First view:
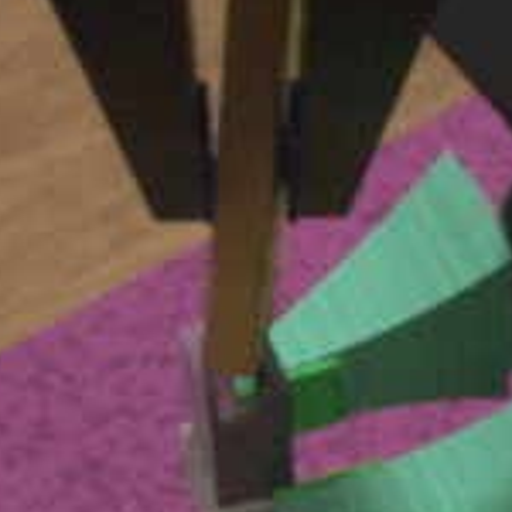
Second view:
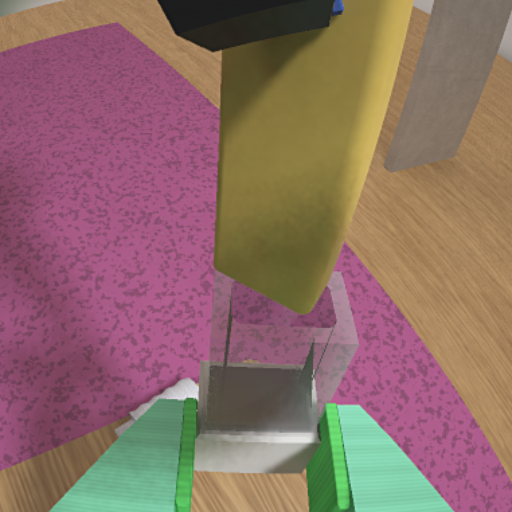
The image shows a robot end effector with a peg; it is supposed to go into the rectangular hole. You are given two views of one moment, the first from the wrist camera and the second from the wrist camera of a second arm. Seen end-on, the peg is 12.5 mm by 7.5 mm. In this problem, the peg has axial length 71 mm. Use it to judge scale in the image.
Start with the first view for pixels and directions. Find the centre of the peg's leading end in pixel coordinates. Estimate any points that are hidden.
x=237, y=344

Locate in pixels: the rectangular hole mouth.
x=234, y=359

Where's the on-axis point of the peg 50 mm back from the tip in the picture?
x=265, y=39

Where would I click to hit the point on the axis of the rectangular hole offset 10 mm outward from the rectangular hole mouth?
x=230, y=311

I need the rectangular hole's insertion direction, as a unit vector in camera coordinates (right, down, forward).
[0.04, 0.67, 0.75]

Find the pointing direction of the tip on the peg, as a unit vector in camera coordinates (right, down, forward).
[-0.07, 0.69, 0.72]

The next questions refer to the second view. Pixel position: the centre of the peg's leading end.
x=272, y=270

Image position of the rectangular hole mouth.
x=283, y=301

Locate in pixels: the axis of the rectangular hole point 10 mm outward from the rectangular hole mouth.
x=297, y=238

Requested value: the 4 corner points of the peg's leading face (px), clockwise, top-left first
x=241, y=229, x=333, y=274, x=306, y=318, x=208, y=266

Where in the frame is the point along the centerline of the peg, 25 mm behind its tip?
x=311, y=58

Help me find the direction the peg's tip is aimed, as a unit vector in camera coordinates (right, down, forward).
[0.03, 0.57, 0.82]

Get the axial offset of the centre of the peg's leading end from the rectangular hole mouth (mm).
5.3 mm

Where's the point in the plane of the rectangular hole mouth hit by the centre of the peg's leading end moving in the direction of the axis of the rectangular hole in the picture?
x=266, y=301

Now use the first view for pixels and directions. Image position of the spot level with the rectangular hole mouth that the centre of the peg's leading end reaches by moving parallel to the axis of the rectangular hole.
x=239, y=369

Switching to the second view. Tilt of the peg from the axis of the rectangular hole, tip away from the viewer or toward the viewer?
Away

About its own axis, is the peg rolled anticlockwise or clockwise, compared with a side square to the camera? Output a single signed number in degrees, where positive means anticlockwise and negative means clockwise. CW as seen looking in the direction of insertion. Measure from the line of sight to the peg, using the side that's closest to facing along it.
-19

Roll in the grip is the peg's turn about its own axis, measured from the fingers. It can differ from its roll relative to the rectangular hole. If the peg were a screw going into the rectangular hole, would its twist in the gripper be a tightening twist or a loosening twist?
It would be a tightening twist of 16 degrees.

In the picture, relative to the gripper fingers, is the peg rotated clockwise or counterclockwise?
It's rotated clockwise.

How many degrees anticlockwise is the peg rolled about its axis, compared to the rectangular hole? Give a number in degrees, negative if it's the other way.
-31

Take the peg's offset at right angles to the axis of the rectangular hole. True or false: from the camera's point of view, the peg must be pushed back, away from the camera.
True

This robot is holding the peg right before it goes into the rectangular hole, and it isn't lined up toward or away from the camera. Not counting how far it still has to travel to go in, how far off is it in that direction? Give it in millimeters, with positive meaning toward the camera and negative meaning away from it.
+0.7 mm
